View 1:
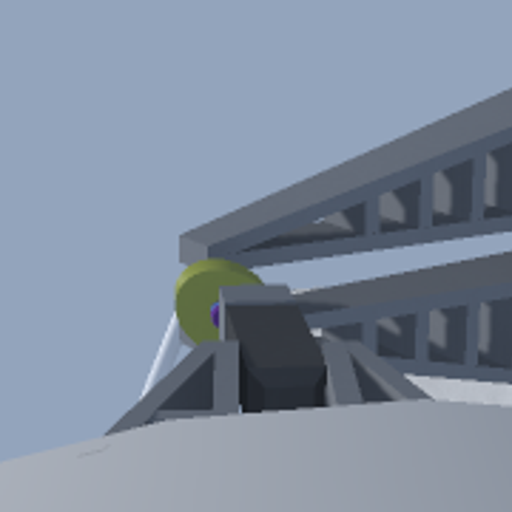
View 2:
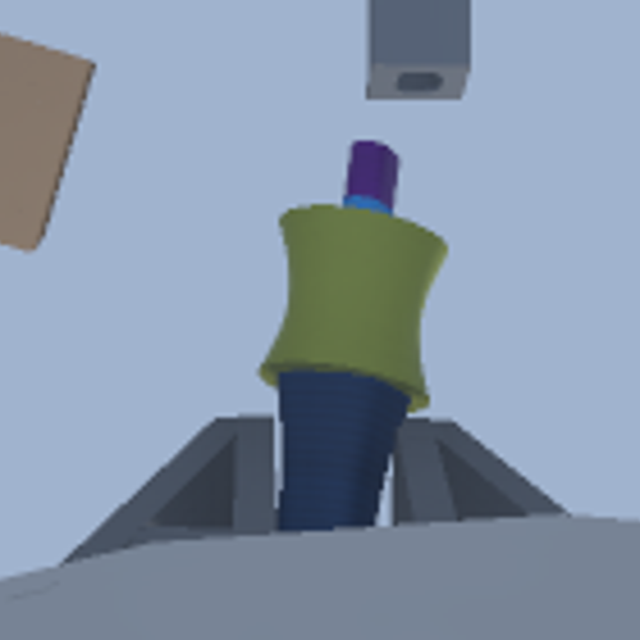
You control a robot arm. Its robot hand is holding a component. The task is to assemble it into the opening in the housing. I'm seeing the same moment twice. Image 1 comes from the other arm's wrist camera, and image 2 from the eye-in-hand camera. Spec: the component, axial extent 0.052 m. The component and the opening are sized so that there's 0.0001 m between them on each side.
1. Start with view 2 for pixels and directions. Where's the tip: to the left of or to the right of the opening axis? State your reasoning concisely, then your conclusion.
Tip at (375, 150), opening at (418, 82)
Gap along the axis ≈ 3.6 mm
Pushed straight in, it lands at (376, 92)
Its miss has a component of 42.0 px to the left
Scale that way ≈ 16.93 px/mm
Offset = 42.0 / 16.93 = 2.5 mm
Answer: Left
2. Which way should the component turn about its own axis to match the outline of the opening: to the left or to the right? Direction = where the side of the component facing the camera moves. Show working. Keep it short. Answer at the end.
Across its tip, its midline runs from (358, 151) to (393, 150)
Matched to the opening, that would run from (356, 148) to (395, 153)
So it's rolled about 27° to the left
Answer: Right
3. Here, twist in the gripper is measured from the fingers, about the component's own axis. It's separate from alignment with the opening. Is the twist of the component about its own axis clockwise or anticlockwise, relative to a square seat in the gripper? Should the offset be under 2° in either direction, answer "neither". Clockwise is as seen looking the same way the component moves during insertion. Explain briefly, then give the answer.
Across its tip, its midline runs from (358, 151) to (393, 150)
Square in the fingers, that would run from (356, 148) to (395, 153)
So it's rolled about 27° anticlockwise
Answer: Anticlockwise
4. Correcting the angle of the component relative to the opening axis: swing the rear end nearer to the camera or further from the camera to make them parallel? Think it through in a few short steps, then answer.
If it were straight, the component would be seen about 75° from end-on
It's seen about 72° from end-on
Its rear end leans 75 - 72 = 3° nearer to the camera, so its tip points further from the camera
Answer: Further
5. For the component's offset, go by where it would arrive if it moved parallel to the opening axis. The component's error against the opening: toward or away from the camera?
Away
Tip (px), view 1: (229, 322)
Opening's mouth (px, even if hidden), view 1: (253, 310)
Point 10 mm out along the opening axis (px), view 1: (243, 285)
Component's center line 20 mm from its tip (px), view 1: (222, 294)
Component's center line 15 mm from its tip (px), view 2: (343, 393)
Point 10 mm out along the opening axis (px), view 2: (418, 247)
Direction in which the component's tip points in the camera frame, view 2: [0.13, -0.96, 0.24]
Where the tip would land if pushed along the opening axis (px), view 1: (232, 331)
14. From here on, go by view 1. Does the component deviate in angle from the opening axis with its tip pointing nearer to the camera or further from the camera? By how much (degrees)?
Nearer, 8°
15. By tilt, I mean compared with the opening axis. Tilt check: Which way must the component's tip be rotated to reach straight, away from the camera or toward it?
The tip must be rotated 8° away from the camera.
